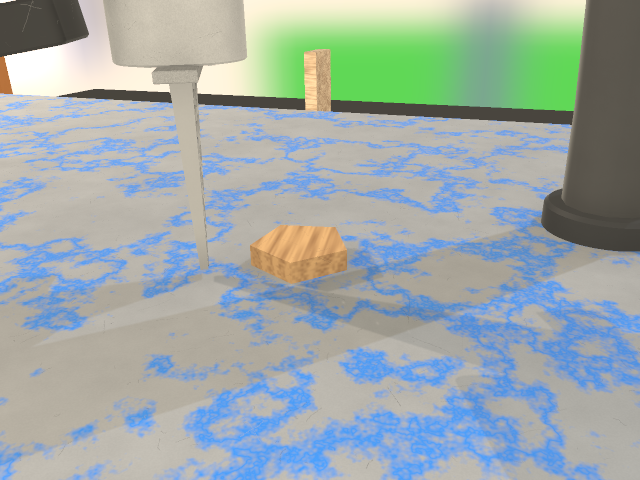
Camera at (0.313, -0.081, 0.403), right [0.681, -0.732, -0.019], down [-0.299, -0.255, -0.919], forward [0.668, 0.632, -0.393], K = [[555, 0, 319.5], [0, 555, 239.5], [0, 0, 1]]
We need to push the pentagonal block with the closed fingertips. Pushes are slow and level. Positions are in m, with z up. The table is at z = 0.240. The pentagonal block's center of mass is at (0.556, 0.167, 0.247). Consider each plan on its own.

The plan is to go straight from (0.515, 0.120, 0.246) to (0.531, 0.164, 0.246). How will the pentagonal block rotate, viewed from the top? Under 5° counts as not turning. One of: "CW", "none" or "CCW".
CW

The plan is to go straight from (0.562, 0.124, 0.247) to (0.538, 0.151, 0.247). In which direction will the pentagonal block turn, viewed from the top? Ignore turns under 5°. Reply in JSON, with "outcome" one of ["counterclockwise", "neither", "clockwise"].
{"outcome": "clockwise"}

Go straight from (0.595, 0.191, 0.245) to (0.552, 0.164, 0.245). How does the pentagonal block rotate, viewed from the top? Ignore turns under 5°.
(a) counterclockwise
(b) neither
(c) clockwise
b
